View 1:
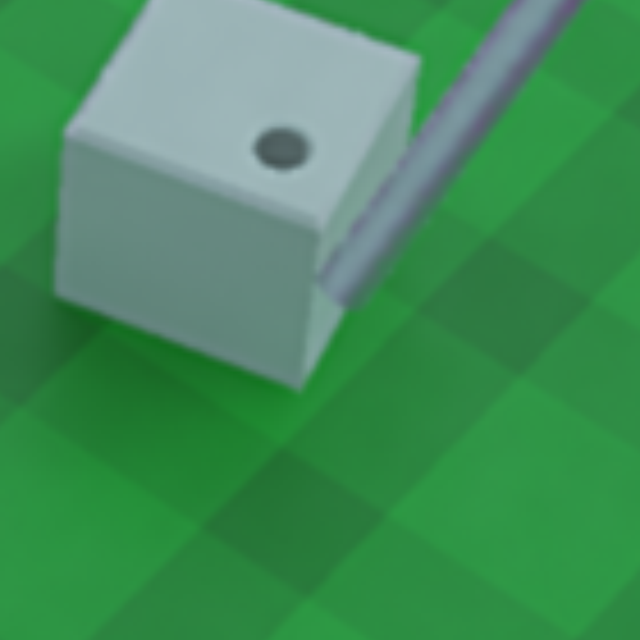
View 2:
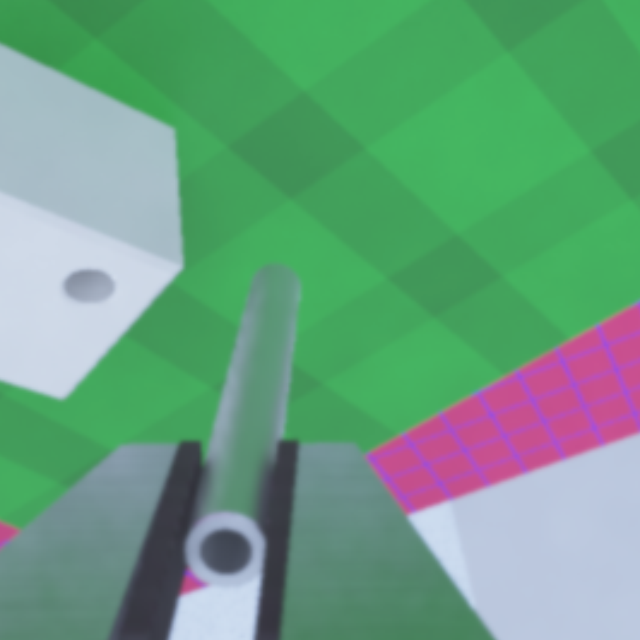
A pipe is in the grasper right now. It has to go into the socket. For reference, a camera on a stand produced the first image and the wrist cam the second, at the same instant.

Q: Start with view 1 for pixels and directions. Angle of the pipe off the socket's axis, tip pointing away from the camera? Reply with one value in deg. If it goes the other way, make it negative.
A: -18
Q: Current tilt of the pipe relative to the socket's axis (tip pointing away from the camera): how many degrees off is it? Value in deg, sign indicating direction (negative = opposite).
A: -18
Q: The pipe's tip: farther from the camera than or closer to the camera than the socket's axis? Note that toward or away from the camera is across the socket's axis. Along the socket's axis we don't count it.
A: Closer
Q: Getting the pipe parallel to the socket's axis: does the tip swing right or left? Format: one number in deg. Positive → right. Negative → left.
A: 25
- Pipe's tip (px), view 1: (340, 290)
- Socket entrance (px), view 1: (281, 146)
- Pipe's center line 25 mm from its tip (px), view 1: (434, 160)
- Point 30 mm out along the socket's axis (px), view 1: (297, 5)
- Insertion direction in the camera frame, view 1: [-0.08, 0.70, 0.71]
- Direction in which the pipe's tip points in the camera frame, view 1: [-0.52, 0.75, 0.41]
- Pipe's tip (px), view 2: (275, 286)
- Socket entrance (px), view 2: (89, 289)
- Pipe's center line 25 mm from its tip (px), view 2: (266, 338)
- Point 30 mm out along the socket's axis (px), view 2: (87, 436)
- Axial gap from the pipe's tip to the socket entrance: 3.8 mm
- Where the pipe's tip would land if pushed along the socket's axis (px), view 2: (273, 270)
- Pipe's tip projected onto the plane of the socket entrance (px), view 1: (338, 307)
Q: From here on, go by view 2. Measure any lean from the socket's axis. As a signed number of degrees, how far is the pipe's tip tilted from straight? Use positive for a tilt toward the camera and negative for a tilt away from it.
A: -30°
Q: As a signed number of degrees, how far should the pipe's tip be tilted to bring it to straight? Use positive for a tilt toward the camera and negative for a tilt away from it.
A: +30°
